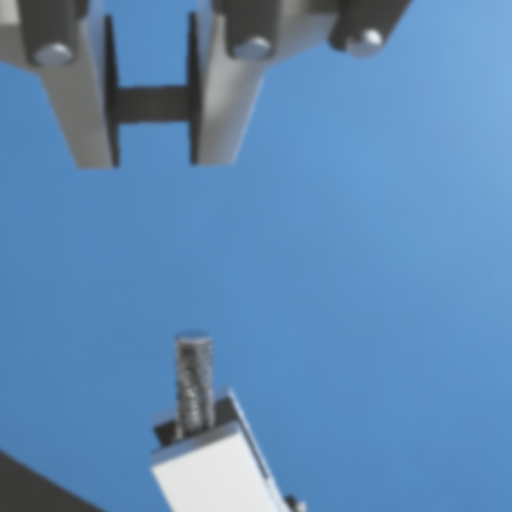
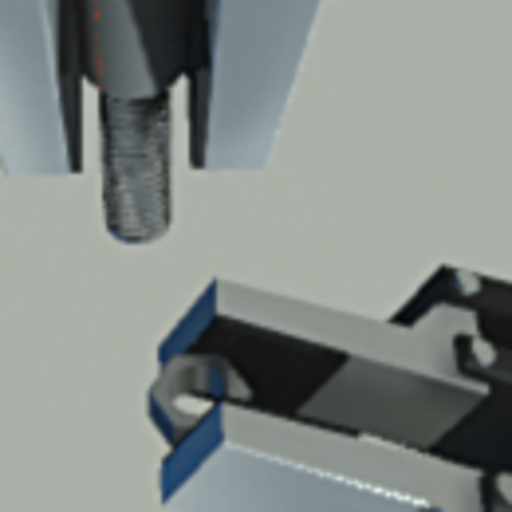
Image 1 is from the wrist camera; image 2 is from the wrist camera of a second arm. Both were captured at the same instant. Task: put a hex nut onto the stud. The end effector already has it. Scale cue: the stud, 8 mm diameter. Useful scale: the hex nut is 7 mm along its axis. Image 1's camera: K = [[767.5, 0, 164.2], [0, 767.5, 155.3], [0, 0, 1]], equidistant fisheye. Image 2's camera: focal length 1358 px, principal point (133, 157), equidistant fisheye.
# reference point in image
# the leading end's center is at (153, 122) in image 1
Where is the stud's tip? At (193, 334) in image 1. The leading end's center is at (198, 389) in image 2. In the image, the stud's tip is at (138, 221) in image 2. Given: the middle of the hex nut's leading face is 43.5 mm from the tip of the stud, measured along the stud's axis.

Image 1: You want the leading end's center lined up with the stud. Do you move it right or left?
right
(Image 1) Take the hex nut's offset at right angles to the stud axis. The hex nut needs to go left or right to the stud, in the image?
Right
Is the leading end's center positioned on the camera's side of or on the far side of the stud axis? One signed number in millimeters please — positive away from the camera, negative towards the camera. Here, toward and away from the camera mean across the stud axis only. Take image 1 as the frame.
-8
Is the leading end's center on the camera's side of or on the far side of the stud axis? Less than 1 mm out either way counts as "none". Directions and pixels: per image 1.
camera's side
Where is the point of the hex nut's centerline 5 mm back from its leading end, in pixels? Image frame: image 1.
(152, 96)
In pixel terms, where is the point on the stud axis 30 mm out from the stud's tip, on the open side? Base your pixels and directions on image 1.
(189, 189)
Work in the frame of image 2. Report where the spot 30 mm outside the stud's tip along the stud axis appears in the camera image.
(142, 372)
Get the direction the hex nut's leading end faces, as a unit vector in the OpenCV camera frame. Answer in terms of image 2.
[-0.02, -0.71, -0.71]
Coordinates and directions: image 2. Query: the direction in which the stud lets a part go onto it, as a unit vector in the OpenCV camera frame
[-0.02, -0.71, -0.71]
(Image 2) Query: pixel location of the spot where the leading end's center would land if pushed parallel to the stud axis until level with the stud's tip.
(203, 179)
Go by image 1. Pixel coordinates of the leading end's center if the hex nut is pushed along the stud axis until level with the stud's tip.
(160, 347)
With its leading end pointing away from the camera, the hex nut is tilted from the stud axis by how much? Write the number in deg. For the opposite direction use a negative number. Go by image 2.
-0.2
